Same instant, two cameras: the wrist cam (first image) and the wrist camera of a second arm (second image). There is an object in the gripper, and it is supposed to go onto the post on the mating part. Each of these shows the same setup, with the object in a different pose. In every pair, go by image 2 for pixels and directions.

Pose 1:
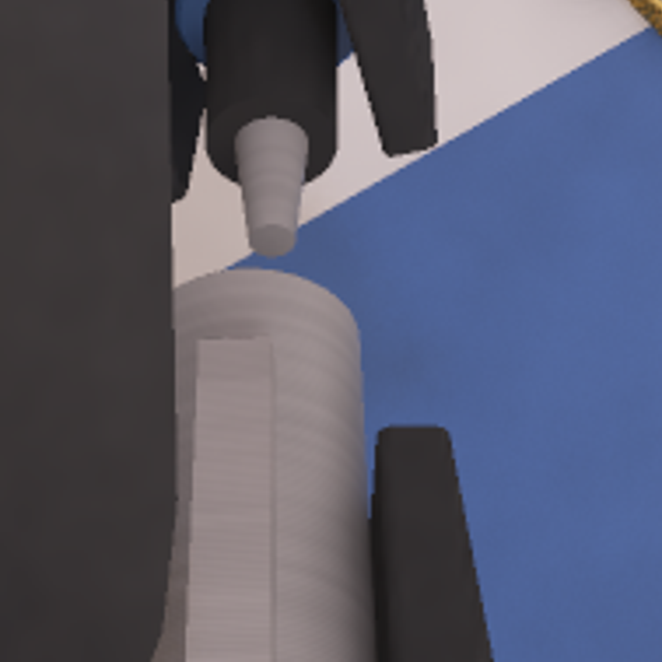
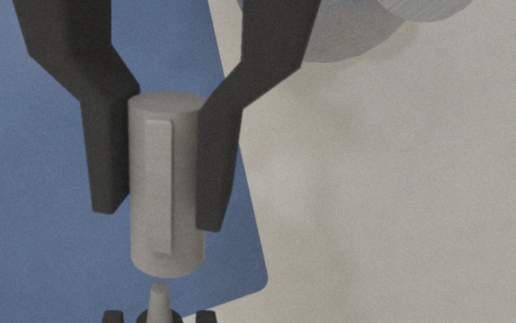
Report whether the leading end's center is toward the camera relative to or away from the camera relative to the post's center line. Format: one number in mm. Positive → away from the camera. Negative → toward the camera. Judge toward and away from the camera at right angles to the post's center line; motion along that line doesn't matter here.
0.3
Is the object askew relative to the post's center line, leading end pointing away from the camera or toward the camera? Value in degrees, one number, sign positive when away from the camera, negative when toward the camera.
0
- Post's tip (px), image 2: (159, 287)
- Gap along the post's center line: 8.8 mm

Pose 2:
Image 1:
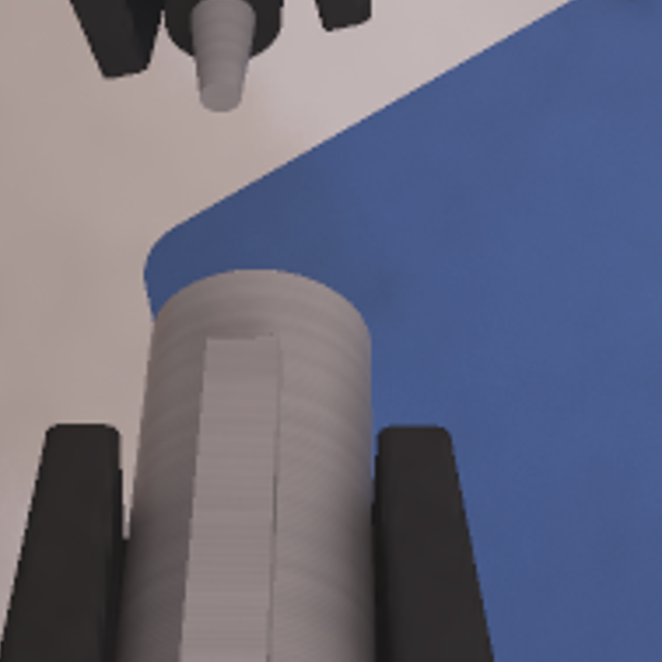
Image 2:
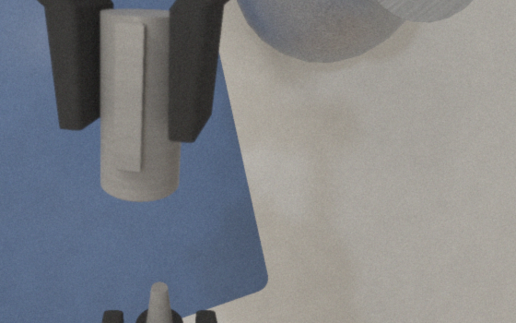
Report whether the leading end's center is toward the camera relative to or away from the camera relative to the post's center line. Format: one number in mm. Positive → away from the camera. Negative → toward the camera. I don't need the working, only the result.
-0.9
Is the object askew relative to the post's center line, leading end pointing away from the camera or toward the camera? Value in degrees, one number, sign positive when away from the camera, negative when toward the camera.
1
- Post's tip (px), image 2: (159, 287)
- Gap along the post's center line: 27.8 mm

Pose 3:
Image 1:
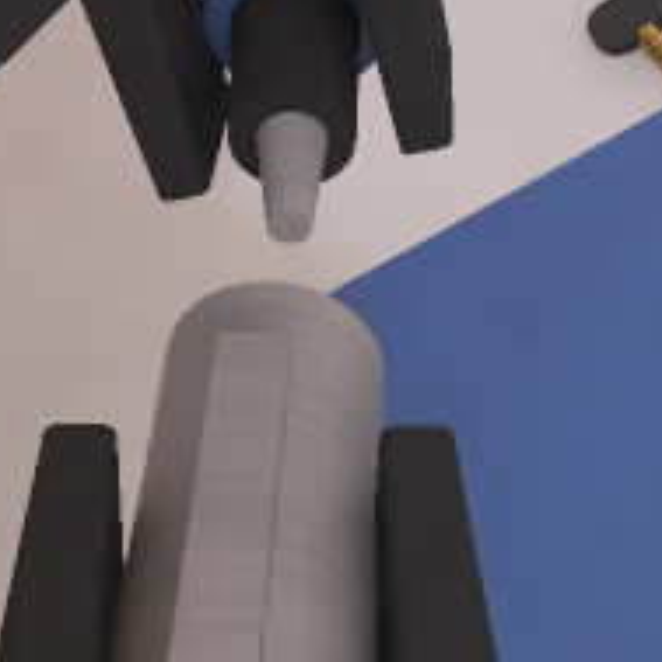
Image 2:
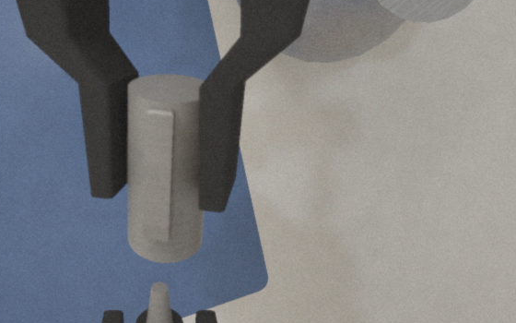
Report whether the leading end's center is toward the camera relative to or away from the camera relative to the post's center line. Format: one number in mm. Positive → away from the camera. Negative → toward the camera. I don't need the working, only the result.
1.0
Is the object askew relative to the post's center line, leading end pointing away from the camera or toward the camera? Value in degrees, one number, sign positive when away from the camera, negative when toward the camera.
6
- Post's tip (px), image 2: (159, 287)
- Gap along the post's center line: 12.9 mm

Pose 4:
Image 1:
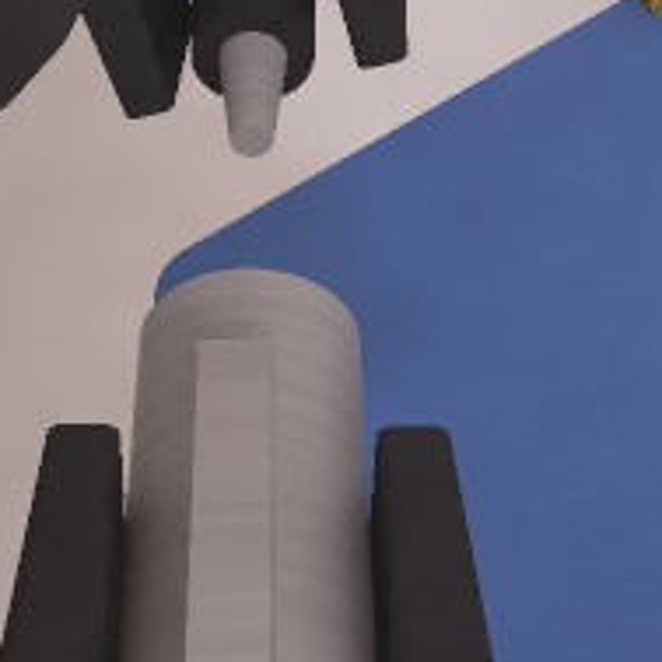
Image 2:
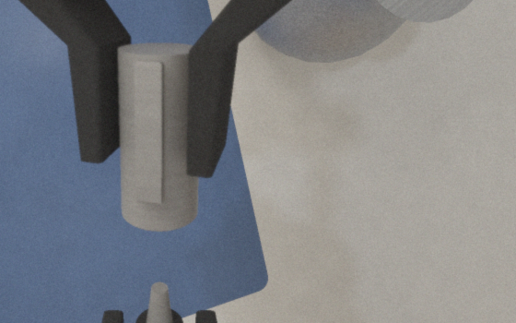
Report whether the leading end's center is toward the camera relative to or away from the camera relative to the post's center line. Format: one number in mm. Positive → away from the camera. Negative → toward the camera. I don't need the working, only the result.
0.0
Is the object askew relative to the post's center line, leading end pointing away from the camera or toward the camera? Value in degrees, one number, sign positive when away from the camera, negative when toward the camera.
0
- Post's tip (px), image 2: (159, 287)
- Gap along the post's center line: 20.3 mm
